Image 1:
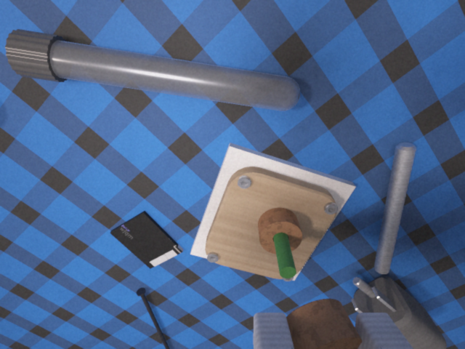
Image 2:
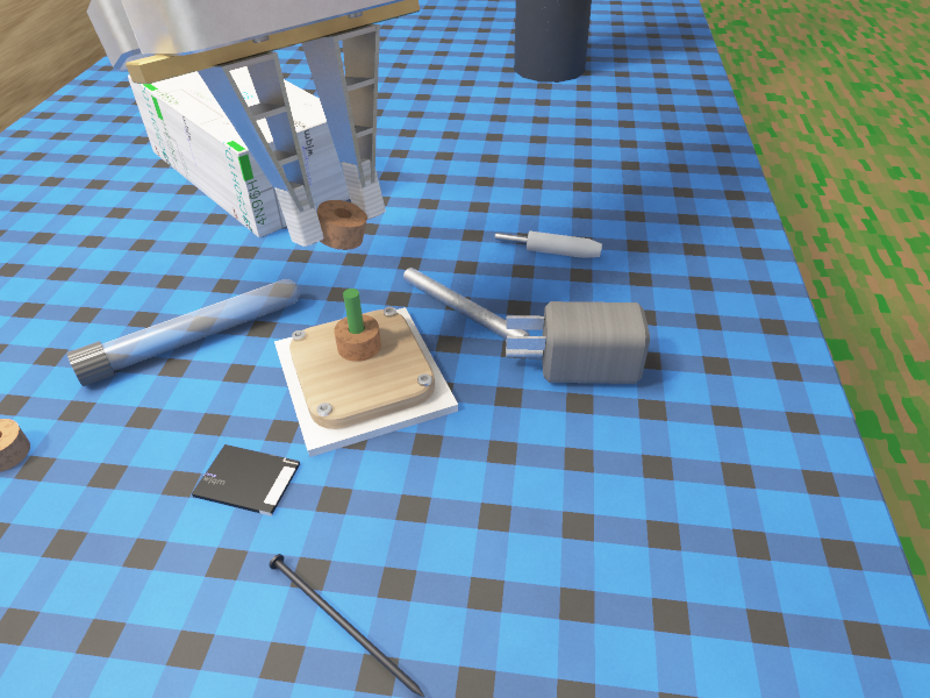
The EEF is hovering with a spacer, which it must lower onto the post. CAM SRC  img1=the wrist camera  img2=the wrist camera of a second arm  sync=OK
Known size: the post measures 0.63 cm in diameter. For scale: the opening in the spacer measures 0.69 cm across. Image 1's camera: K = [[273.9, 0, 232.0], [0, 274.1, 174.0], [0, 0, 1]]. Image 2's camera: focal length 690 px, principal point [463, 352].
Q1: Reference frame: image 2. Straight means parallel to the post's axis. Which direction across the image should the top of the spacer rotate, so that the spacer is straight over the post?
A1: Left
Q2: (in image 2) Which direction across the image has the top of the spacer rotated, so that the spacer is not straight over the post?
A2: Right
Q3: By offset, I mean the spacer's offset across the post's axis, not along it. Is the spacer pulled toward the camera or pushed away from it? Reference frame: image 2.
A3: pushed
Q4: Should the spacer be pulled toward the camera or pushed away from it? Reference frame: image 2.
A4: pulled
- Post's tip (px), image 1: [288, 272]
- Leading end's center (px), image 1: [311, 315]
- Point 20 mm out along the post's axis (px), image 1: [298, 323]
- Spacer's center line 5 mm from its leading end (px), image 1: [319, 333]
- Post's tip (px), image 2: [351, 293]
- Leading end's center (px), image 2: [338, 236]
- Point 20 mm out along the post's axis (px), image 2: [344, 251]
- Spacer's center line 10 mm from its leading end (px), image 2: [342, 213]
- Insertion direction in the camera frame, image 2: [0.01, 0.73, 0.68]
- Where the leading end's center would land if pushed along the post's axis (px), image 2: [346, 282]
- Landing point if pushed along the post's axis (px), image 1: [296, 258]
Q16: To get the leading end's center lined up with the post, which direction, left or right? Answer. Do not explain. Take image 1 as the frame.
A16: Left
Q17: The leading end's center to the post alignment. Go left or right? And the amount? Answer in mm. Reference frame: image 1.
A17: Left, 4.3 mm
